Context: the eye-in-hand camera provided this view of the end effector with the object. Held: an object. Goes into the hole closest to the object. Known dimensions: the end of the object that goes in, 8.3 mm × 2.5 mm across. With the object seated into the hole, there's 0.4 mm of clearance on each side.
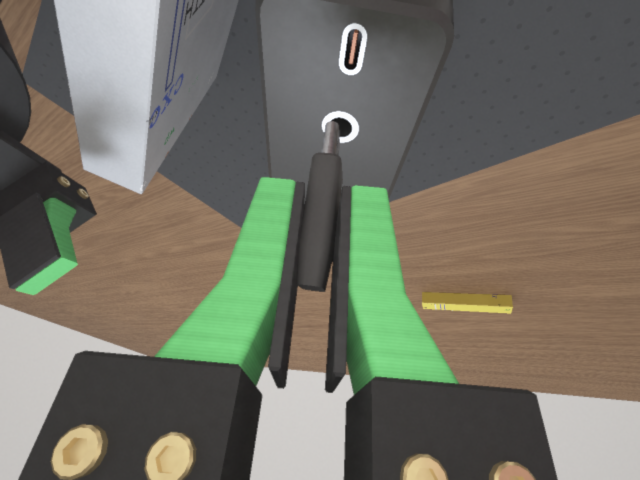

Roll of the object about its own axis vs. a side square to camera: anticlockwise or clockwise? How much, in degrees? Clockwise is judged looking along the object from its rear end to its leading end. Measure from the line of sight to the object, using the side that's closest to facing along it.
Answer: 7.5° anticlockwise
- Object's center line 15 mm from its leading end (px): (322, 207)
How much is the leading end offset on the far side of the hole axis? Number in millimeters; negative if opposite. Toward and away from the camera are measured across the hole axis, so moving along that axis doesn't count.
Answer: +2.9
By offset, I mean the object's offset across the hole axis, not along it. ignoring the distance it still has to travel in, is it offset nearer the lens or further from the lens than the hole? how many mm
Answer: further from the lens, 2.9 mm
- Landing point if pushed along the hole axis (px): (351, 64)
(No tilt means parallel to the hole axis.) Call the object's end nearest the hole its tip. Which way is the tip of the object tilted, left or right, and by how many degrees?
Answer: Left, 6.3 degrees
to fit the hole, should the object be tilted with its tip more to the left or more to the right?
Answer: right
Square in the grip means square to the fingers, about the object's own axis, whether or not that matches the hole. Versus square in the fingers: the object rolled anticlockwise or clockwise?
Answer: Anticlockwise
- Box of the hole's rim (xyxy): [343, 28, 362, 70]
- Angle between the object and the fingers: 18.0°
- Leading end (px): (333, 133)
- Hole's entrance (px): (352, 50)
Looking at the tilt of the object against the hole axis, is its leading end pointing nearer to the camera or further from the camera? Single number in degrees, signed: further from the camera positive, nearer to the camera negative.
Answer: -17.0
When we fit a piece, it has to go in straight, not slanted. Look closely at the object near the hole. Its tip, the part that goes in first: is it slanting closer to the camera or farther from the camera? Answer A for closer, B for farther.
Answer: A
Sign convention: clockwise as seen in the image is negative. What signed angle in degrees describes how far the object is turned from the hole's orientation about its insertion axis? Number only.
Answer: 6.8
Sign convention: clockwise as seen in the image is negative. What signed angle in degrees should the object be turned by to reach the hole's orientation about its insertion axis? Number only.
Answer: -6.8
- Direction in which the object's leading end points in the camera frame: [0.13, -0.96, 0.24]
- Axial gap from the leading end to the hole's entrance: 23.9 mm
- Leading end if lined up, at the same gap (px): (333, 120)
